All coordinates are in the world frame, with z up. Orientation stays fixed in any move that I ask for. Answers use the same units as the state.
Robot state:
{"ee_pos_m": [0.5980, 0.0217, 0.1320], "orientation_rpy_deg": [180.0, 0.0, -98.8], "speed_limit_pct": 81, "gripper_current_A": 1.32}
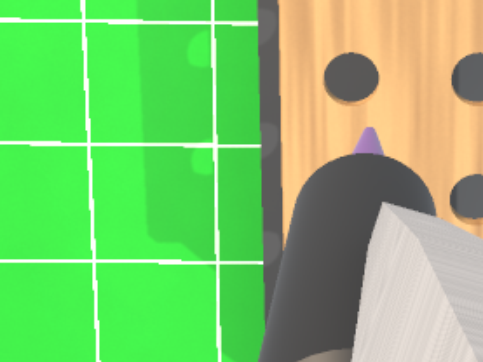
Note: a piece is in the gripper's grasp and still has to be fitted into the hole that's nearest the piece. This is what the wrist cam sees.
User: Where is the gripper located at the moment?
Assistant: [0.5980, 0.0217, 0.1320]
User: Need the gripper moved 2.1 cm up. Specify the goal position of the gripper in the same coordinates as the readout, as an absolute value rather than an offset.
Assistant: [0.5980, 0.0217, 0.1530]
